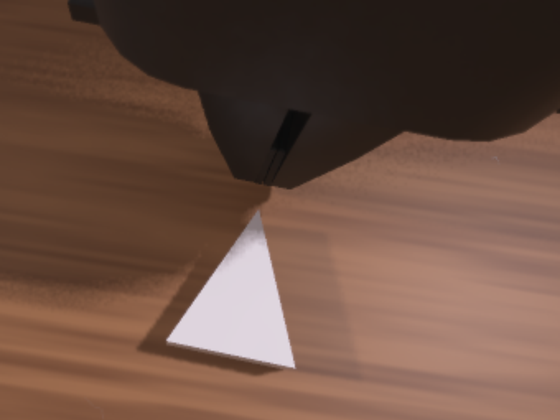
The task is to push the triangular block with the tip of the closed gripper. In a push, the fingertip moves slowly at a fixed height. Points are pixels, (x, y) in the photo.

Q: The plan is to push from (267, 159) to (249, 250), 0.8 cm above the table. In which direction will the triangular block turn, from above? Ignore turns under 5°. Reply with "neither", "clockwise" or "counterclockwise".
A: neither
